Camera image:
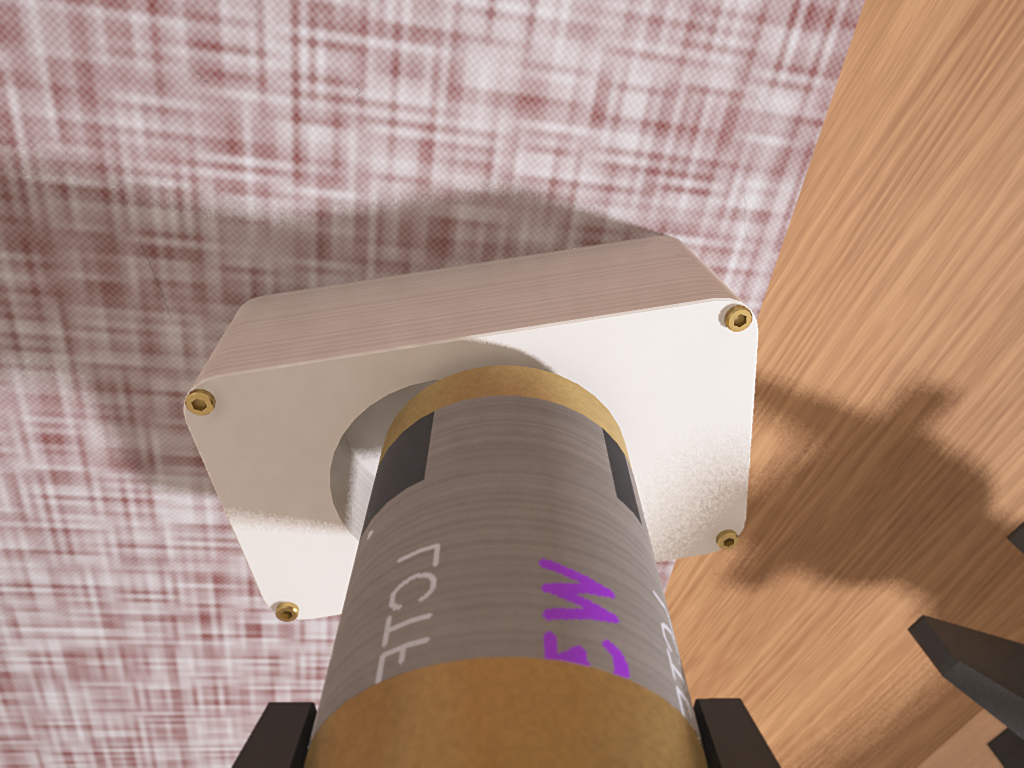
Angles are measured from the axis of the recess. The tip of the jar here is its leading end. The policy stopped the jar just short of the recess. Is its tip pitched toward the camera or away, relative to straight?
Its tip is pitched toward the camera.
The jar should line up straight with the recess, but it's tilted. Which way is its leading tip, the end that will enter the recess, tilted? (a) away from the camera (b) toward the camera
b
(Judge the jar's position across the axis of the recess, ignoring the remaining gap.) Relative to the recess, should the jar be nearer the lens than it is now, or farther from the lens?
Farther
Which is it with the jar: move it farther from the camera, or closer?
Move it farther from the camera, 7.2 mm.
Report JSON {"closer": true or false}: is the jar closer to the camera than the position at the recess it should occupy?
{"closer": true}
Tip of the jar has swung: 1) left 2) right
2
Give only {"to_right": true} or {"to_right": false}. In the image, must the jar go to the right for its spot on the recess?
{"to_right": false}
